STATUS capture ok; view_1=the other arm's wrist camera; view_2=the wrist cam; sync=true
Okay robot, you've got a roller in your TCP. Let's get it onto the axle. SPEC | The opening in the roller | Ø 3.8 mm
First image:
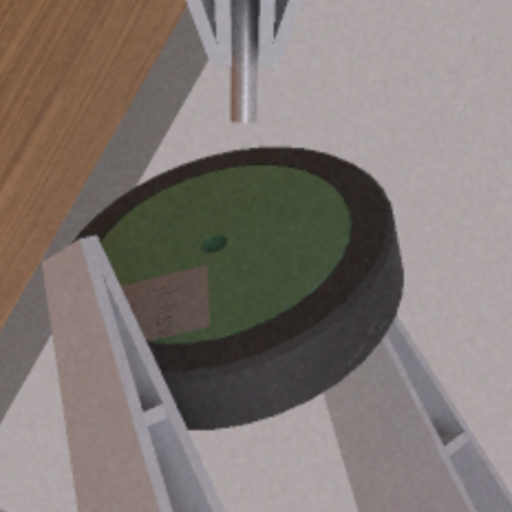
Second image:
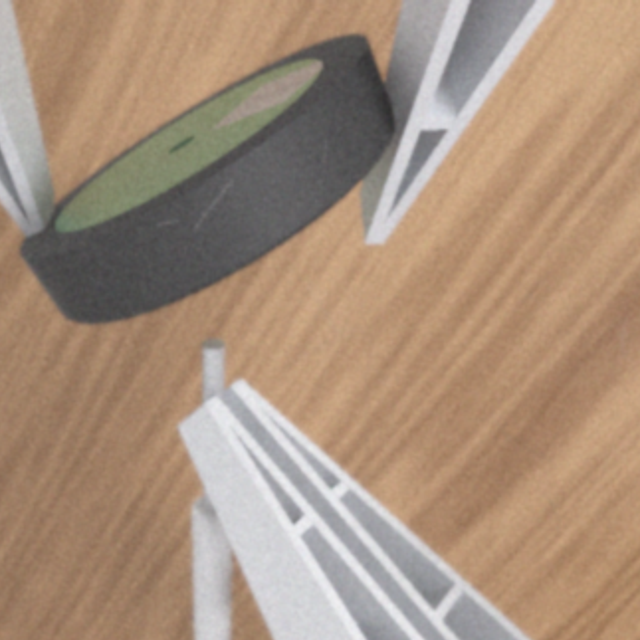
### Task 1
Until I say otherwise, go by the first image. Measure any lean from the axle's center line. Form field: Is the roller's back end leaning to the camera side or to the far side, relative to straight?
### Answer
The back end leans 24.1° to the far side.
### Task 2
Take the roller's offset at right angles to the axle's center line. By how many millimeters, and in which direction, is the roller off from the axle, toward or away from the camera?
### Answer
2.4 mm away from the camera
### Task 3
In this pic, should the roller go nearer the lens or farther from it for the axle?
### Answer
Nearer
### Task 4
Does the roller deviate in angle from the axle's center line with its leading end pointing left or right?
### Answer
left
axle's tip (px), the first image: x=243, y=121
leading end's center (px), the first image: x=214, y=243
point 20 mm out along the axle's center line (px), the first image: x=242, y=274
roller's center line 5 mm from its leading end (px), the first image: x=224, y=271
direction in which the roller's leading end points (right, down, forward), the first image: [-0.26, -0.73, -0.63]
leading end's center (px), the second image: x=218, y=215
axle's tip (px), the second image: x=213, y=344
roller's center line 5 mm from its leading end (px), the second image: x=199, y=179
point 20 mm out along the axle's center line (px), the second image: x=213, y=198
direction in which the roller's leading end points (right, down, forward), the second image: [0.48, 0.71, 0.51]
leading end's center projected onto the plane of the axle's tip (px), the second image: x=217, y=329
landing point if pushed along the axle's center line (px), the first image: x=214, y=119
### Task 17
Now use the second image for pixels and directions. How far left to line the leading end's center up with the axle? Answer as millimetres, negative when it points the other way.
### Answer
0.6
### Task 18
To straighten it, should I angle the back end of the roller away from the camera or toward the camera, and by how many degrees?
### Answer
Toward the camera, 2.8 degrees
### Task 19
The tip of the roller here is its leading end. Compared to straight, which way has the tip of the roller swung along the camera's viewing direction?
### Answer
Toward the camera
